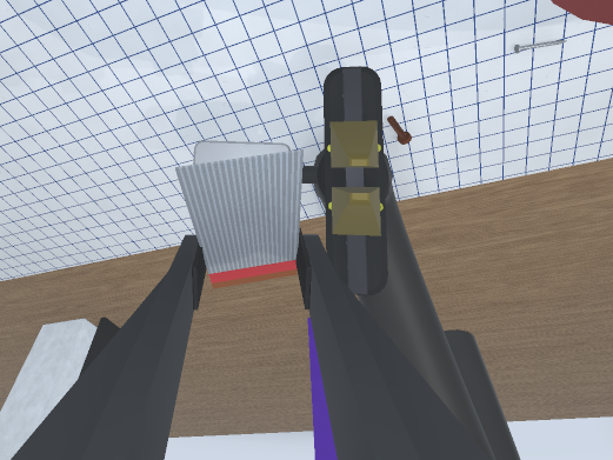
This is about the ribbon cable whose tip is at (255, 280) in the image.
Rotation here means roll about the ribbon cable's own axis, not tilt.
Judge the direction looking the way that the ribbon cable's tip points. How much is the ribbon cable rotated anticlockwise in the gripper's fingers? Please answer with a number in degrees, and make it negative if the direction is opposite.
8
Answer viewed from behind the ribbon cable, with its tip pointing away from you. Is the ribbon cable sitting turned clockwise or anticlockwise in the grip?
Anticlockwise
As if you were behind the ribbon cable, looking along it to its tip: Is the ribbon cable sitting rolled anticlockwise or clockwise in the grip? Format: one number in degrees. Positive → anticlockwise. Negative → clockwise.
8
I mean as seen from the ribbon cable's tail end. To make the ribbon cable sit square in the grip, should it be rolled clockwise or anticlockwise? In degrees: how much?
Clockwise, 8°
